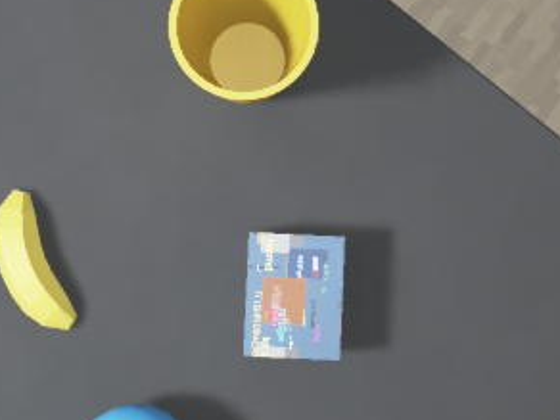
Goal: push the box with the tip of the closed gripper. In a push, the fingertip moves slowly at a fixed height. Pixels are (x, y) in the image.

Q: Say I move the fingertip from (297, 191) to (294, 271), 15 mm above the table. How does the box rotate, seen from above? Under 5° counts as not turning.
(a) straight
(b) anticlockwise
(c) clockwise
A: a
